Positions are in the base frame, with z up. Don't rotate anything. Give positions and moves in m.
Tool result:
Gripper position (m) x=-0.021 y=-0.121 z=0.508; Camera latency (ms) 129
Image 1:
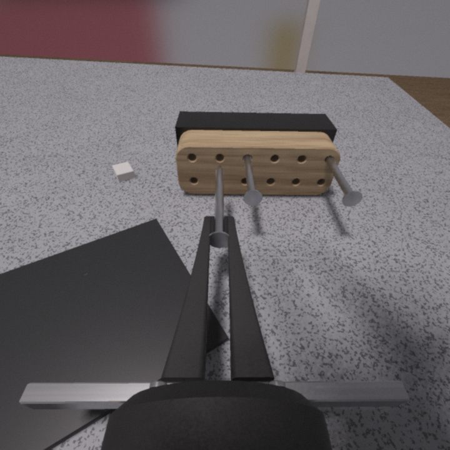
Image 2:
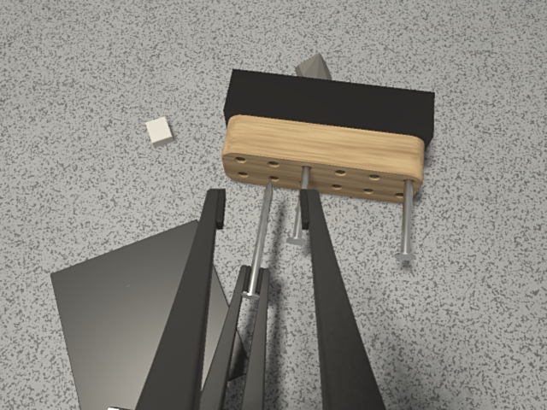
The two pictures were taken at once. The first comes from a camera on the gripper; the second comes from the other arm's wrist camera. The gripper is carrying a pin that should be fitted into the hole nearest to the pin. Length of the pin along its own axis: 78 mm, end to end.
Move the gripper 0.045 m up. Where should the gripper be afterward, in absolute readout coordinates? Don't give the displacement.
x=-0.021 y=-0.121 z=0.553
